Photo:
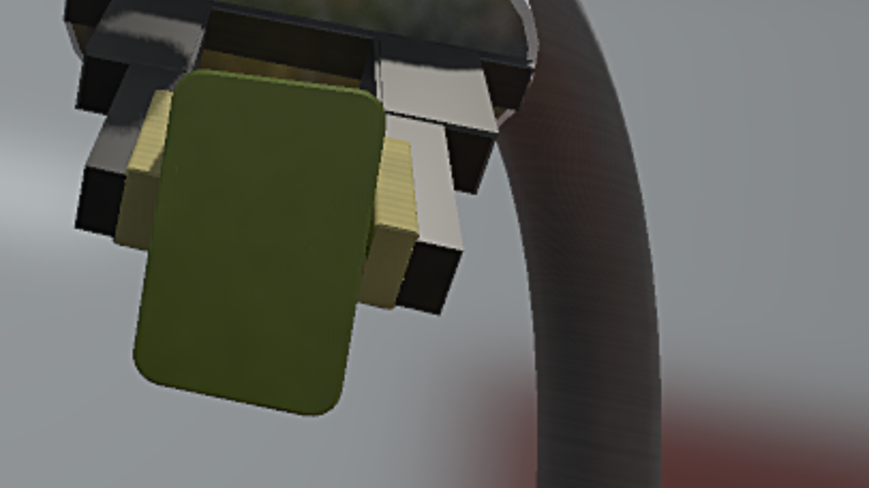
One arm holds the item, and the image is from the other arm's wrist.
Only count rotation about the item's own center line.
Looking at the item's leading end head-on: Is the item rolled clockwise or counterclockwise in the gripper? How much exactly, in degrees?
4° counterclockwise
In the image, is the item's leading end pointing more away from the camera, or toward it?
toward
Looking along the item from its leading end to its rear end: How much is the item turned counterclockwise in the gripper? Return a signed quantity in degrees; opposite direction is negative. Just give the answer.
4
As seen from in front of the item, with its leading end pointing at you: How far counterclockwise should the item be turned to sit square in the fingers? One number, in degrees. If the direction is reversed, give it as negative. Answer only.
-4
